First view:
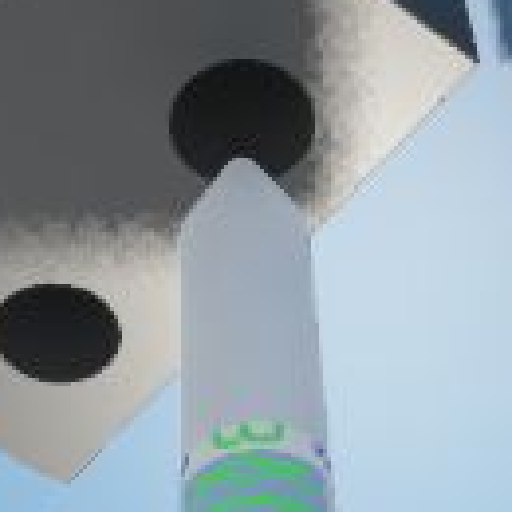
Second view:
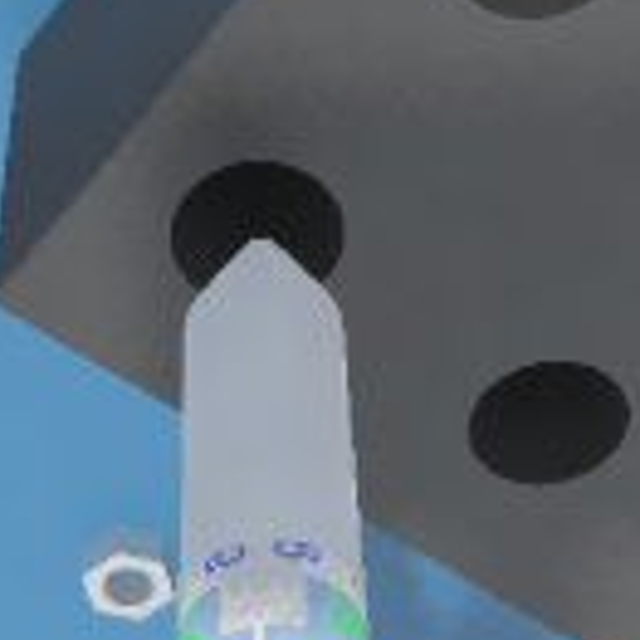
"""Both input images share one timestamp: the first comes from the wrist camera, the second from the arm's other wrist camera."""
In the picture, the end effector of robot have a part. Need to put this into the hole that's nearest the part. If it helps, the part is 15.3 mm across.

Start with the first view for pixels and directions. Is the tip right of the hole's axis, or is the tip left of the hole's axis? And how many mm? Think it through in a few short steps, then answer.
Tip at [241, 170], hole at [242, 124]
Gap along the axis ≈ 6.5 mm
Pushed straight in, it lands at [240, 141]
Its miss has a component of 2.1 px left
Scale that way ≈ 8.0 px/mm
Offset = 2.1 / 8.0 = 0.3 mm
So: Left, 0.3 mm

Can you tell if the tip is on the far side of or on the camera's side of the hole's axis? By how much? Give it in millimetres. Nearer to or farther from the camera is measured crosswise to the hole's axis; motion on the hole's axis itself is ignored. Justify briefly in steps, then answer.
The first view: tip at [241, 170], hole at [242, 124]
The second view: tip at [260, 254], hole at [257, 236]
Let g be the gap along the axis, d the offset away from the first view's camera, and s the offset to the right in the first view
s ≈ -0.3 mm
In the first view it looks 5.4 mm out along the axis: 0.53 g + 0.85 d = 5.4
In the second view it looks 1.8 mm out along the axis: 0.57 g - 0.82 d - 0.01 s = 1.8
Solving: g = 6.5 mm, d = 2.3 mm
So: Far side, 2.3 mm

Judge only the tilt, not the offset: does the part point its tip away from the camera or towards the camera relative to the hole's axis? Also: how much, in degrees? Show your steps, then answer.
If it were straight, the part would be seen about 34° from end-on
It's seen about 35° from end-on
Its back end leans 35 - 34 = 1° away from the camera, so its tip points towards the camera
So: Towards, 1°

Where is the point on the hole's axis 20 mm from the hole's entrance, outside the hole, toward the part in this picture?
[245, 219]

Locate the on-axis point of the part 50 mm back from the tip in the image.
[255, 462]

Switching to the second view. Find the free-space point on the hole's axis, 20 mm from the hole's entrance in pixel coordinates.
[262, 355]

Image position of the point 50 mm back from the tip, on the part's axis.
[271, 593]

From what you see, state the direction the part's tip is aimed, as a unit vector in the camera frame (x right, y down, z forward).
[0.01, -0.70, 0.72]

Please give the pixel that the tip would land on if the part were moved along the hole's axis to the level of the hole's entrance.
[259, 218]

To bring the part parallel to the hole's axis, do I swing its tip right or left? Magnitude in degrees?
0°
